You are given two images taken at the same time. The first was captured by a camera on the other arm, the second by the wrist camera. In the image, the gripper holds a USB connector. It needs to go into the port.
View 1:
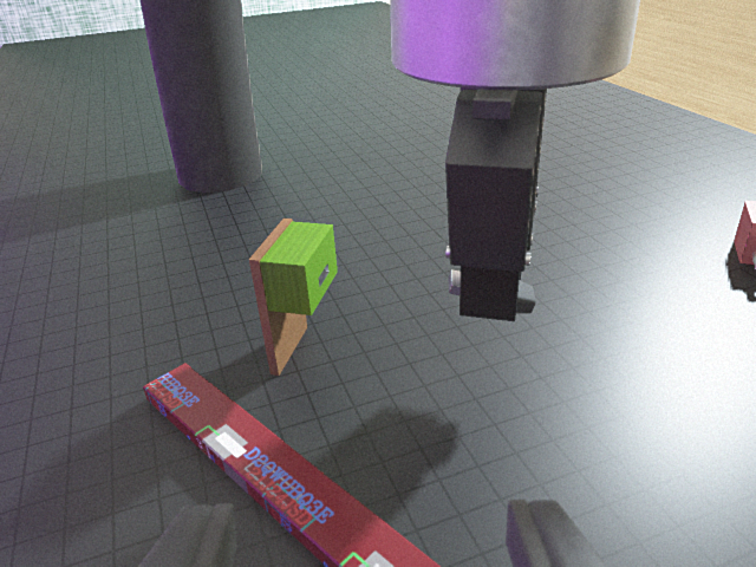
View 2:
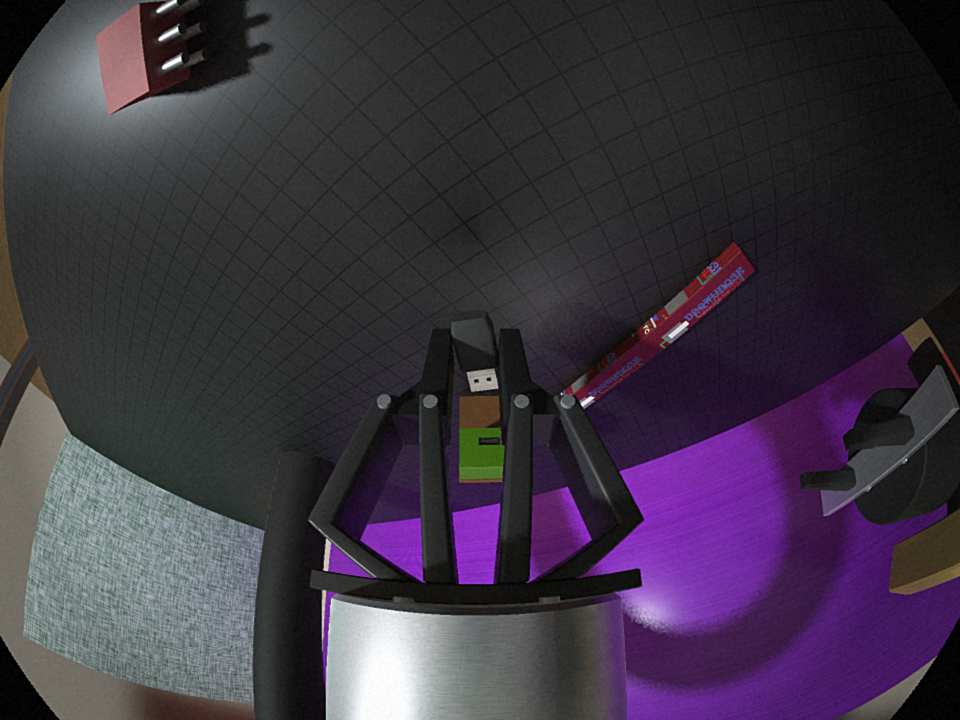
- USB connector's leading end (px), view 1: [449, 281]
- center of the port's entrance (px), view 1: [323, 275]
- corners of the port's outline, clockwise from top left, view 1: [327, 262], [328, 272], [319, 287], [318, 277]
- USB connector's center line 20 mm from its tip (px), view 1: [496, 291]
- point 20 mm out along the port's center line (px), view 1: [368, 279]
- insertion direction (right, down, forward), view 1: [-0.97, -0.10, 0.24]
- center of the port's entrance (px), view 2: [489, 441]
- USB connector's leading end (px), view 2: [484, 387]
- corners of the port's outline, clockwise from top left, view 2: [478, 437], [500, 437], [500, 444], [478, 445]
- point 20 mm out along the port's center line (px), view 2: [490, 424]
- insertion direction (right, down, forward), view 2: [0.00, 0.63, 0.77]
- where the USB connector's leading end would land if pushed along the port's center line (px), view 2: [482, 442]
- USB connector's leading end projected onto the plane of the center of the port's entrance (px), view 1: [326, 269]
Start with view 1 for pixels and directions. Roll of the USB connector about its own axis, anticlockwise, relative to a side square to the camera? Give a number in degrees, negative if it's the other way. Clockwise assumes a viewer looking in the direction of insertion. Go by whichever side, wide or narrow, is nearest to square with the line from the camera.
+32
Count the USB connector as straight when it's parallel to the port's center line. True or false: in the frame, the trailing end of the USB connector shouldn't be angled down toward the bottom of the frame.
True
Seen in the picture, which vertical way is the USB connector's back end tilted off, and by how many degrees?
Down, 7°
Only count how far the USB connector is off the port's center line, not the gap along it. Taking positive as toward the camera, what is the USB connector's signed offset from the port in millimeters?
-3.0 mm
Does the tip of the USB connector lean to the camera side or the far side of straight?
It leans to the camera side, by 17°.
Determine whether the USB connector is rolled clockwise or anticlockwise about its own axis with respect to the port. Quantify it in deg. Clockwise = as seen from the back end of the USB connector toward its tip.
clockwise, 1 degree
